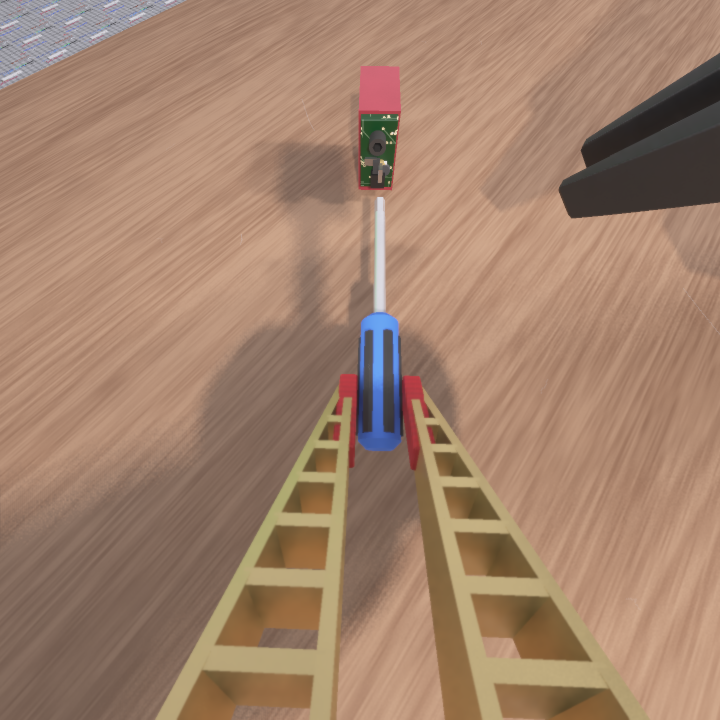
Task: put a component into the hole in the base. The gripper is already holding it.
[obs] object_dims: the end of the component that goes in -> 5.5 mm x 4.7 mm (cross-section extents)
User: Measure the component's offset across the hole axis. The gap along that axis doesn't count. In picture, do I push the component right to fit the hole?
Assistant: No
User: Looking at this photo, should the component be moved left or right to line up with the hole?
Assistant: It should be moved left.
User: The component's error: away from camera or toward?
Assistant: Toward the camera.
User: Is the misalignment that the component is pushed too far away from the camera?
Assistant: No
